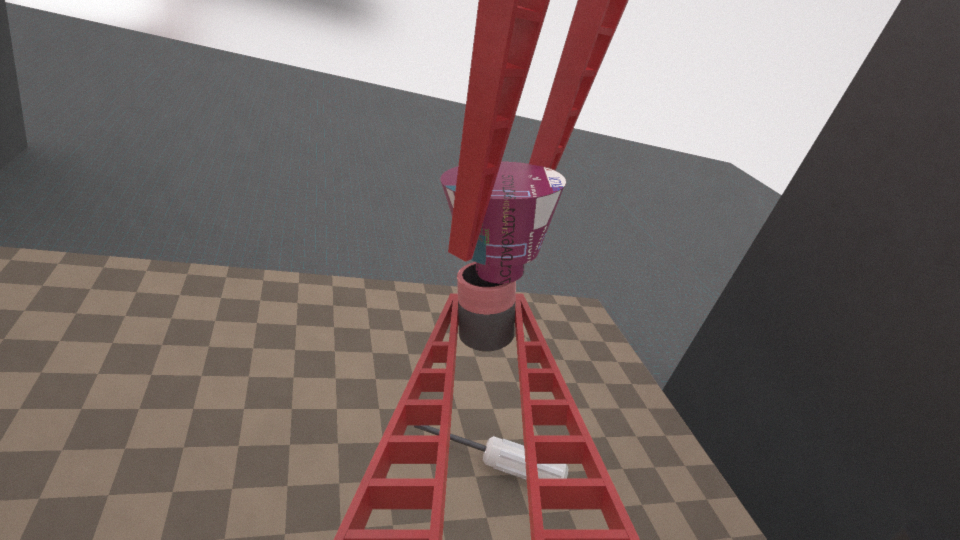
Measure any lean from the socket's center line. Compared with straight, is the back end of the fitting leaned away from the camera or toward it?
Away from the camera
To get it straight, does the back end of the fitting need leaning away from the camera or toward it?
Toward the camera
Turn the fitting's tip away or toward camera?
away
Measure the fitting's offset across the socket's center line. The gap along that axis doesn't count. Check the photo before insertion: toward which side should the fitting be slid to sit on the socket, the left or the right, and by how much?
The left, 4.6 mm
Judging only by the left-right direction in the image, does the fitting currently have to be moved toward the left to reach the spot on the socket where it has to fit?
Yes
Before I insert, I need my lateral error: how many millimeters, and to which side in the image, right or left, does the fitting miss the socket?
4.6 mm, right
